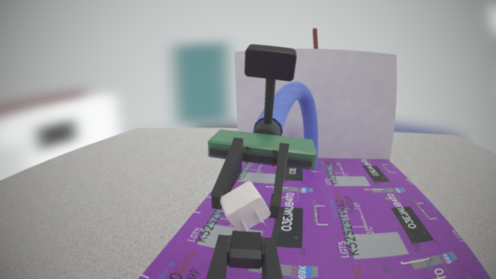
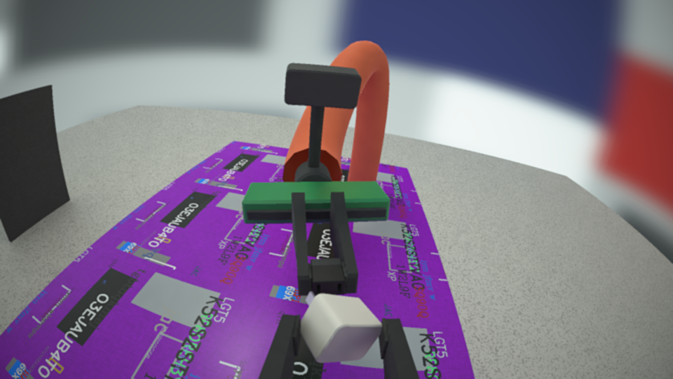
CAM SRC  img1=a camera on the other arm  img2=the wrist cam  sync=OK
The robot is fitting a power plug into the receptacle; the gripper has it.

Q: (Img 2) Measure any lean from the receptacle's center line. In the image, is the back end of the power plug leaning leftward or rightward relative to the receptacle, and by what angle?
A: Rightward, 20°
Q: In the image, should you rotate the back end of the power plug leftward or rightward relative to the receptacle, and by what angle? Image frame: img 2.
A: Leftward, 20°
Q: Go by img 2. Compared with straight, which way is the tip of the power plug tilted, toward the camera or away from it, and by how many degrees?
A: Toward the camera, 3°
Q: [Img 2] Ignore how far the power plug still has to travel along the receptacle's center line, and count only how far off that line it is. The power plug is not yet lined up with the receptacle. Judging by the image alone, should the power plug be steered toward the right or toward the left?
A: Toward the right
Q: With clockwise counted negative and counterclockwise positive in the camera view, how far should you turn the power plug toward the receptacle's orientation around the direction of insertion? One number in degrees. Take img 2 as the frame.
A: +29°
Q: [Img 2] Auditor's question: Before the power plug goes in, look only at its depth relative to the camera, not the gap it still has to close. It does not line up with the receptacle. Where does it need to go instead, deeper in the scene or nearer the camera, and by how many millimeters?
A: Deeper in the scene, 1.7 mm
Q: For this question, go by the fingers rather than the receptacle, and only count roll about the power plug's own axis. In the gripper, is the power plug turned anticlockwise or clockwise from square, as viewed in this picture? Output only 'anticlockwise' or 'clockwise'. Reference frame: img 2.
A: clockwise
